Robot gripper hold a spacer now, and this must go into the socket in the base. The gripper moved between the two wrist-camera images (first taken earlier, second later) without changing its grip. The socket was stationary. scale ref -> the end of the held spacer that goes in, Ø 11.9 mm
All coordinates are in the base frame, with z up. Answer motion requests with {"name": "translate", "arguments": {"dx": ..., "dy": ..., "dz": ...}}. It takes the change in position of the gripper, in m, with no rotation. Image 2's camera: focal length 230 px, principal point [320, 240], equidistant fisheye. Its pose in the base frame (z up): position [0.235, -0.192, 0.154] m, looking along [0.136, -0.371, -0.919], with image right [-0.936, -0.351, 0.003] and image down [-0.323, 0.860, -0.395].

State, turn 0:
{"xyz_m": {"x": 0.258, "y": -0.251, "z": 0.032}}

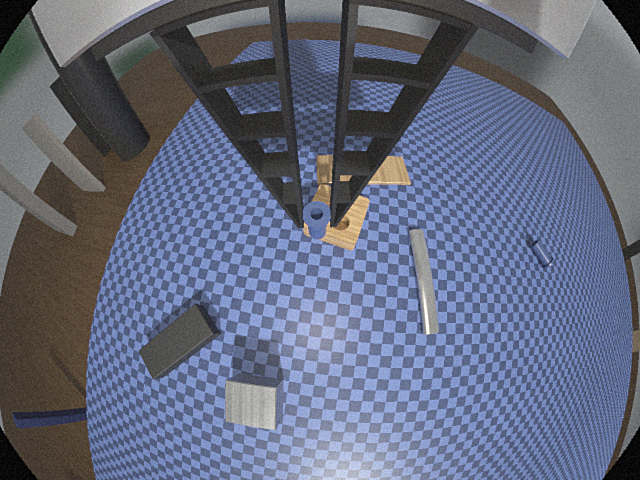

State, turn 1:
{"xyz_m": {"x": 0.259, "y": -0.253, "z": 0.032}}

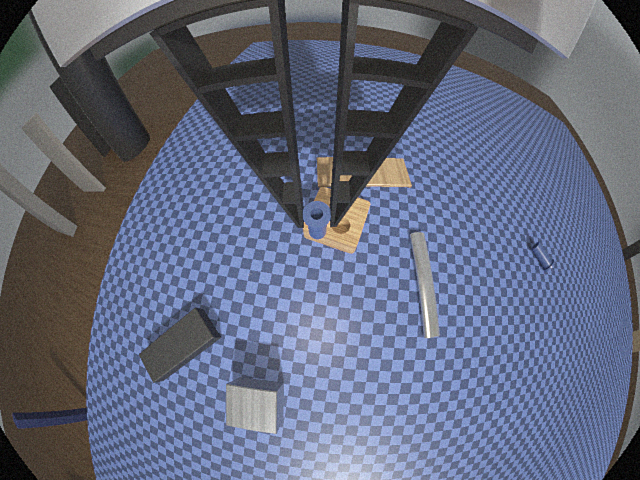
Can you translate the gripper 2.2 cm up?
{"name": "translate", "arguments": {"dx": 0.000, "dy": 0.000, "dz": 0.022}}
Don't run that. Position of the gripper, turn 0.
{"x": 0.258, "y": -0.251, "z": 0.032}
